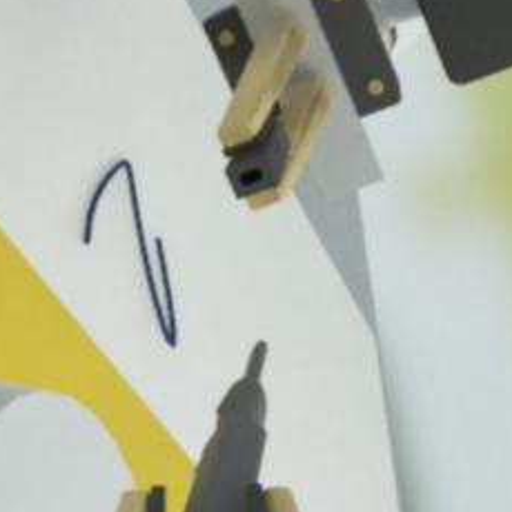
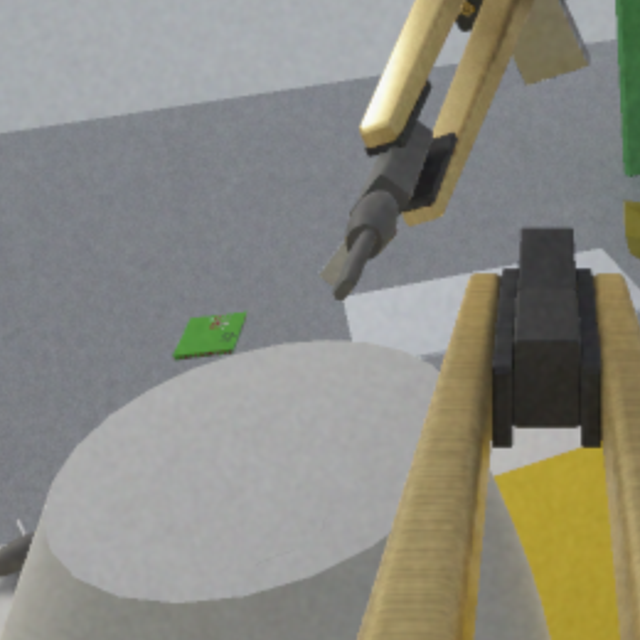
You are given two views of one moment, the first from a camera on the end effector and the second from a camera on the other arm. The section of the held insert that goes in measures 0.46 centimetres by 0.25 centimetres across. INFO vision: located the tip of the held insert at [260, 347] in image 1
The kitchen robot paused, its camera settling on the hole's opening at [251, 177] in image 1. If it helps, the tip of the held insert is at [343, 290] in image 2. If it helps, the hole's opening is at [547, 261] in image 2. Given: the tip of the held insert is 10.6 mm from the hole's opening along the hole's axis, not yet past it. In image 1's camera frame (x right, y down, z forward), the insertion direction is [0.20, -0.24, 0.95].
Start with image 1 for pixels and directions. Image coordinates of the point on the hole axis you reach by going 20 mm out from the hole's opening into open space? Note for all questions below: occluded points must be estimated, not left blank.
[234, 213]

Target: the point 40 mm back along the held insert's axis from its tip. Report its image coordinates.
[222, 488]

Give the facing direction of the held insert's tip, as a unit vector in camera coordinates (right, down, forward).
[0.20, -0.24, 0.95]

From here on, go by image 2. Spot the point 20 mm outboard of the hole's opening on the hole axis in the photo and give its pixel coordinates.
[547, 200]

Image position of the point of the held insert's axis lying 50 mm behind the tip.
[398, 163]

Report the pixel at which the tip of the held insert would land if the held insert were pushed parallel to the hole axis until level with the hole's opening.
[325, 330]

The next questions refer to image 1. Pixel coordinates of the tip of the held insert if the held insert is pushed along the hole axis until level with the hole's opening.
[267, 320]

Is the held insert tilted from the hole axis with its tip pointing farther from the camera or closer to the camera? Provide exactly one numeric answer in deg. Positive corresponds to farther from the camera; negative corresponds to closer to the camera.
0

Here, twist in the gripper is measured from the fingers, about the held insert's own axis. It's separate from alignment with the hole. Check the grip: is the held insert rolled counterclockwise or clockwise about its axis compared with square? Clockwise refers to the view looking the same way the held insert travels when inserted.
Clockwise

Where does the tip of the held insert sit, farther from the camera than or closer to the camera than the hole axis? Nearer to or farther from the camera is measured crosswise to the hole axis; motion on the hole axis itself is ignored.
Farther

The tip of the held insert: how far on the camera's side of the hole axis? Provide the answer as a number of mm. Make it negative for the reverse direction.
-28.1

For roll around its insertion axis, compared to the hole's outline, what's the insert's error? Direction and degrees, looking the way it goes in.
Counterclockwise 37°

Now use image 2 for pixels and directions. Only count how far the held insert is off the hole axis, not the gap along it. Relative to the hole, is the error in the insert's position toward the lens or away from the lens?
Away from the lens

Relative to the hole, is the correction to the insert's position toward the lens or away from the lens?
Toward the lens
